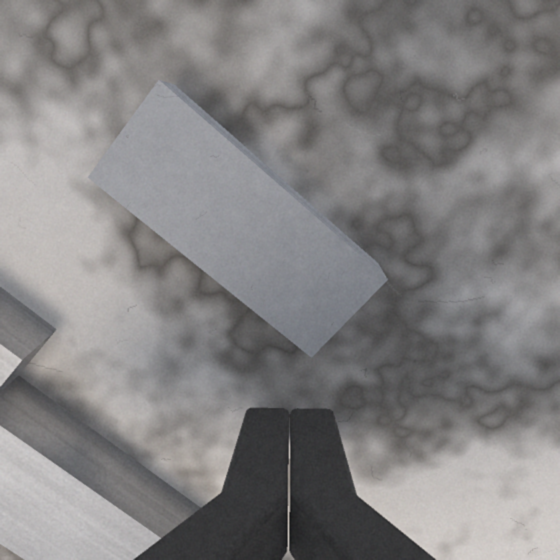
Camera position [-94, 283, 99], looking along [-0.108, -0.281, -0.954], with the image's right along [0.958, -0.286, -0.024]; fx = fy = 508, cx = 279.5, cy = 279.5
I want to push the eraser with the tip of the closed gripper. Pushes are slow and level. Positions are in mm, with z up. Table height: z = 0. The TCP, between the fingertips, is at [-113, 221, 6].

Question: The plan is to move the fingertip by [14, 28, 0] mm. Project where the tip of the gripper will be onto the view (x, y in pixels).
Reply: [316, 299]

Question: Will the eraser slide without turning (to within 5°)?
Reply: No

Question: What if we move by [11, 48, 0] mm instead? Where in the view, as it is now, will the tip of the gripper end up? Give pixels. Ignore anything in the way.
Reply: [273, 203]

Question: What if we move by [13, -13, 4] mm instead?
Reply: [364, 485]

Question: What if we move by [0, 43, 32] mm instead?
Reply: [193, 303]

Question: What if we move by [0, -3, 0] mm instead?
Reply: [293, 447]

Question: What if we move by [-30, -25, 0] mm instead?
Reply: [197, 555]
